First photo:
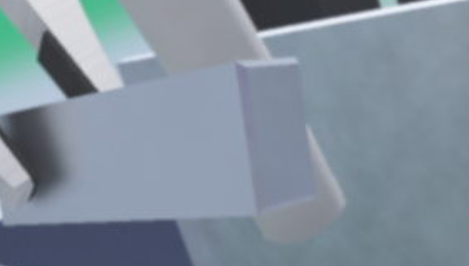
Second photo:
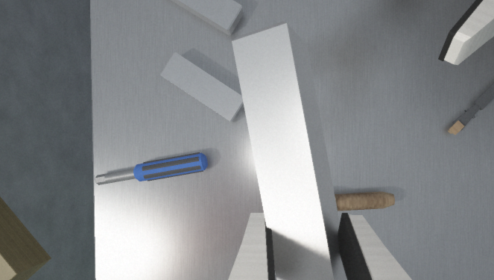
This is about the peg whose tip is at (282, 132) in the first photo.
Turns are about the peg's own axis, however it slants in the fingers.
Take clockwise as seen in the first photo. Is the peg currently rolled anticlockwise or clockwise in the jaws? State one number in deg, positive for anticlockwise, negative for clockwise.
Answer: -22

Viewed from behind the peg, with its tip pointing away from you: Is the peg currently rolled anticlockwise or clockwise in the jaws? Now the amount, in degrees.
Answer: 22 degrees anticlockwise

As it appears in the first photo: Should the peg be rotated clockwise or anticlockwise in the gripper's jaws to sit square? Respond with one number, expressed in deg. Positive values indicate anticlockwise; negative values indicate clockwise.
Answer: 22
